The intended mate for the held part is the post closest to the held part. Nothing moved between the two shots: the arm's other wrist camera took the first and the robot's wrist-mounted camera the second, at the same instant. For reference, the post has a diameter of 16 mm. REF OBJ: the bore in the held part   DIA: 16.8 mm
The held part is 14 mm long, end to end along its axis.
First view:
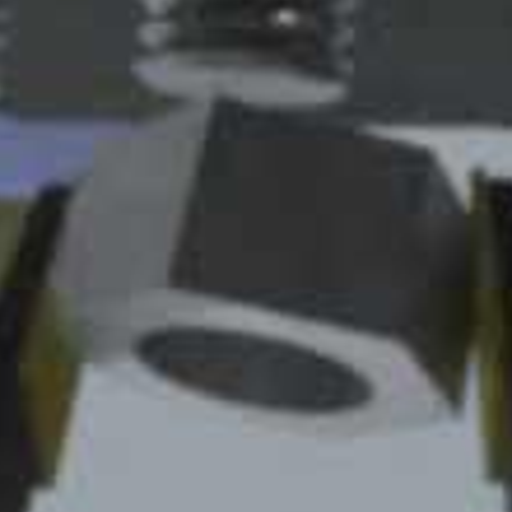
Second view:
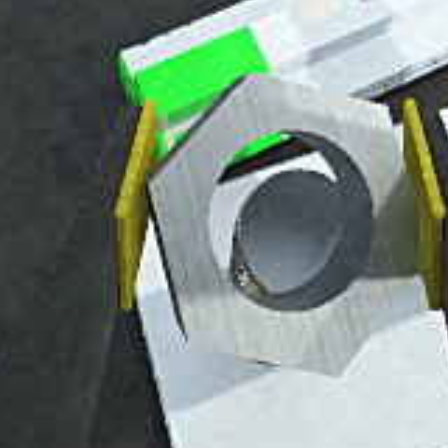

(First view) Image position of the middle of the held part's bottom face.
x=293, y=191
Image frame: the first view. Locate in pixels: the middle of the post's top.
x=243, y=88
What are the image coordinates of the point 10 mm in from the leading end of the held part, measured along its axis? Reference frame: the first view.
x=264, y=322
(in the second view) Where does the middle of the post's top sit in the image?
x=301, y=233
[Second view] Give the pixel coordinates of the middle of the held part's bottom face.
x=269, y=211
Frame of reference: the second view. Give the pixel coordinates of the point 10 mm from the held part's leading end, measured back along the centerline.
x=286, y=216
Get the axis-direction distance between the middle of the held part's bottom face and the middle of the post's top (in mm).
7.2
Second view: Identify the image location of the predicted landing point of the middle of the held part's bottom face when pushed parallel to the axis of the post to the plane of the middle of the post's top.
x=265, y=228
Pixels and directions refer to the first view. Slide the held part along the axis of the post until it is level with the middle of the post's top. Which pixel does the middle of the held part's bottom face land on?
x=301, y=93
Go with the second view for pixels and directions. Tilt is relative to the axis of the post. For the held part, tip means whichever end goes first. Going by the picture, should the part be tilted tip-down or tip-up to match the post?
tip-down
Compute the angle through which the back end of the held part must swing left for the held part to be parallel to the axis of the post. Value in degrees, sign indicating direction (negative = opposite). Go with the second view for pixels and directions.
6.3
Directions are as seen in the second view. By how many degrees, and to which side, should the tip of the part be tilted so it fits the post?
6.3° to the right
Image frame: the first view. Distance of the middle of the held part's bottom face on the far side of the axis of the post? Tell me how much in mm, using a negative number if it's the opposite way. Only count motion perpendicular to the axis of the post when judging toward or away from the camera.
0.1
